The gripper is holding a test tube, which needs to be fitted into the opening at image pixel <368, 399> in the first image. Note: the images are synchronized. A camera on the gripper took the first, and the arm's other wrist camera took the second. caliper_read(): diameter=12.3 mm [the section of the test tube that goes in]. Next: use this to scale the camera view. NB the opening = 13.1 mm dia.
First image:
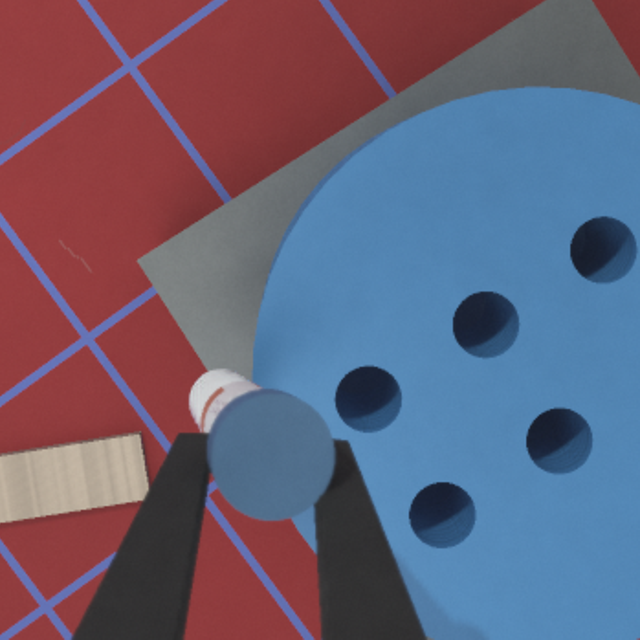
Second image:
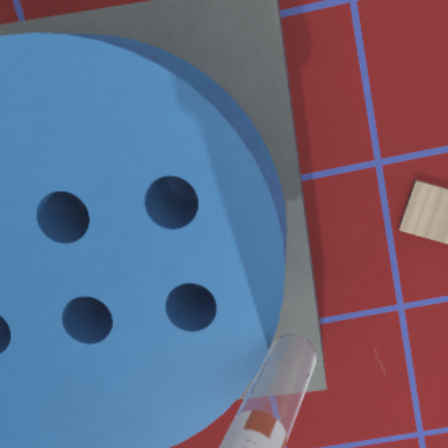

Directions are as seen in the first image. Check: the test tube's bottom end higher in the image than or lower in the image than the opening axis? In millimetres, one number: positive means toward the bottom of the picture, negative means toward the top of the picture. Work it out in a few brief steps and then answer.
Leading end at [220, 400], opening at [368, 399]
Gap along the axis ≈ 1.3 mm
Pushed straight in, it lands at [221, 398]
Its miss has a component of 1.0 px toward the top of the picture
Scale that way ≈ 5.1 px/mm
Offset = 1.0 / 5.1 = 0.2 mm
So: -0.2
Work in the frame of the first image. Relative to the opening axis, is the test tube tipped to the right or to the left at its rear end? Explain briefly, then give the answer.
Leading end at [220, 400]
50 mm back along its center line: [248, 430]
If it were straight, that would be at [195, 479]
The difference has a component of 52.6 px to the right
At about 6.95 px/mm, that's 52.6 / 6.95 = 7.6 mm
Its rear end leans asin(7.6 / 50) = 9° that way, so its leading end points to the left
So: right
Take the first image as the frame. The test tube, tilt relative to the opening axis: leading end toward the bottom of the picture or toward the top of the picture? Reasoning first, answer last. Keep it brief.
Leading end at [220, 400]
50 mm back along its center line: [248, 430]
If it were straight, that would be at [195, 479]
The difference has a component of 47.2 px toward the top of the picture
At about 6.89 px/mm, that's 47.2 / 6.89 = 6.9 mm
Its rear end leans asin(6.9 / 50) = 8° that way, so its leading end points toward the bottom of the picture
So: down
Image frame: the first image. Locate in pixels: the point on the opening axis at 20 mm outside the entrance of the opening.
[377, 425]
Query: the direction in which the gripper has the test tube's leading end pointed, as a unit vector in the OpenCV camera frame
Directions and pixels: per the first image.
[-0.17, 0.11, 0.98]
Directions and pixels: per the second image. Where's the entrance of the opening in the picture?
[191, 307]
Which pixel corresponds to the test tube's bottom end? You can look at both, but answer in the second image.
[293, 354]
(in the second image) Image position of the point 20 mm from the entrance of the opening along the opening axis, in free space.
[179, 337]
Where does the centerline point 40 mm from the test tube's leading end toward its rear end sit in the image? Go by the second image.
[255, 441]
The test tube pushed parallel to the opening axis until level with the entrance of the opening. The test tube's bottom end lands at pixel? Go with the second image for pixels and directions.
[293, 352]
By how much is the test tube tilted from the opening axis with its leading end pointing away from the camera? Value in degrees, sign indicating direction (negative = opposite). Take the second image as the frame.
-6
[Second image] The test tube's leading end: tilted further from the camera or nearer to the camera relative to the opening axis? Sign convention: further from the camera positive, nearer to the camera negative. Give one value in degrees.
-6
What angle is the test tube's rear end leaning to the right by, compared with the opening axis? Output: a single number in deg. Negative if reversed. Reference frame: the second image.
-10
